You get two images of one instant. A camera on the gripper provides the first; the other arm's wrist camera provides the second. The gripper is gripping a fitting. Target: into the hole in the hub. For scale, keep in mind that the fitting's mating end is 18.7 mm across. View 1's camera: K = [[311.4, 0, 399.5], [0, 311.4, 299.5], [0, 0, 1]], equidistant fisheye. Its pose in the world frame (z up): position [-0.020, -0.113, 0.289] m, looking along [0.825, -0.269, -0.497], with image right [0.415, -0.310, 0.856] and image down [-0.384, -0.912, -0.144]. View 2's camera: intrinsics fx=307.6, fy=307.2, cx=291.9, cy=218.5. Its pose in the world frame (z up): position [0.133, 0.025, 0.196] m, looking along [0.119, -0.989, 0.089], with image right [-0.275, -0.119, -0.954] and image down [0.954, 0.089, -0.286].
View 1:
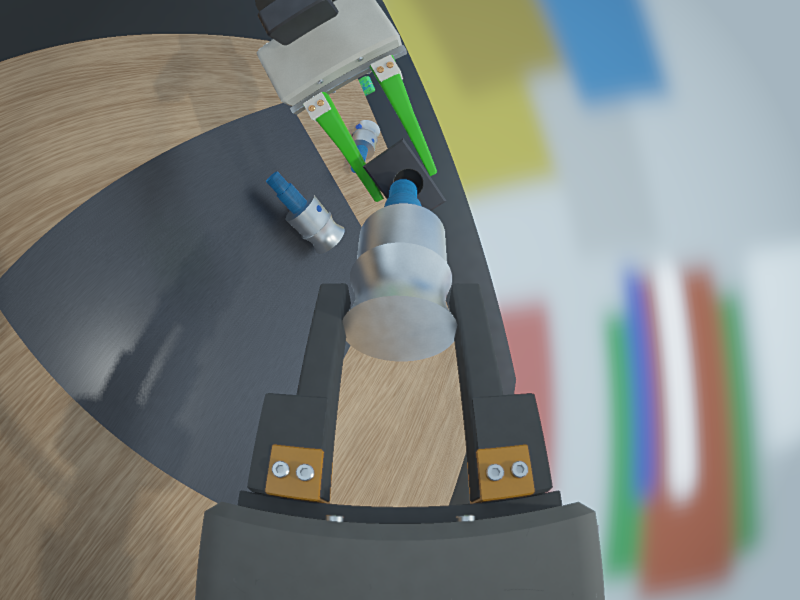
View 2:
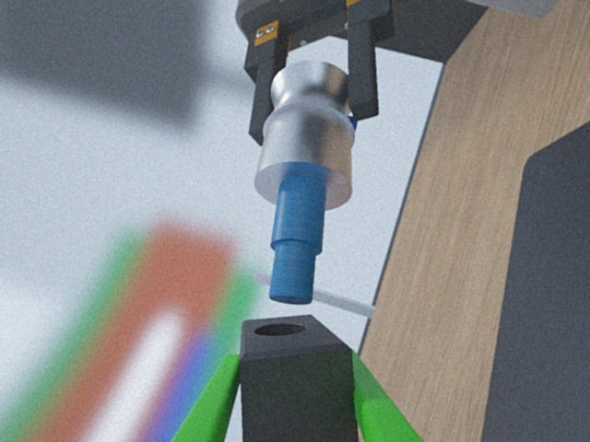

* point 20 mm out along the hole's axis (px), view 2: x=277, y=279
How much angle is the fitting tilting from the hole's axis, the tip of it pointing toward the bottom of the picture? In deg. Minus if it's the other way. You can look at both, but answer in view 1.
-21
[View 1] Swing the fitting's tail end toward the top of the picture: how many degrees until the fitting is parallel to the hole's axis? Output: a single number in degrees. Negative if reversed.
21
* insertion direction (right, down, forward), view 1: [0.02, -0.48, 0.88]
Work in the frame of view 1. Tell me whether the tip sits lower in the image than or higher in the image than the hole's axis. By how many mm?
lower, 4 mm
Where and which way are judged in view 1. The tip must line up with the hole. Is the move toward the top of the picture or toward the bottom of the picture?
up
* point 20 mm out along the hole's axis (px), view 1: x=408, y=187
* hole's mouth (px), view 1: x=408, y=183
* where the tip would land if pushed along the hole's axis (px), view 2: x=291, y=327
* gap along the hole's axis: 11 mm
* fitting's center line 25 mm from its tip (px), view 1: x=402, y=209
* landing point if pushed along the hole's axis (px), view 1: x=403, y=188
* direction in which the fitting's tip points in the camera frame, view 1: [0.02, -0.77, 0.64]
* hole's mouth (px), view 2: x=280, y=328
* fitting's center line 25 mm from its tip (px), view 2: x=296, y=245
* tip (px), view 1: x=403, y=190
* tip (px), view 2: x=290, y=300
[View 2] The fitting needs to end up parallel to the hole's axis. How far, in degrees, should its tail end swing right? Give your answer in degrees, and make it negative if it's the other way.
-10
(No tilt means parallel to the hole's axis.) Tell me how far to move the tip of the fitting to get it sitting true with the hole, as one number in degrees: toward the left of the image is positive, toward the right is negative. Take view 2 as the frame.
-10°
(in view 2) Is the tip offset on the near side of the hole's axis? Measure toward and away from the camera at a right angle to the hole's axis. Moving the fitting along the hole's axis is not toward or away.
no
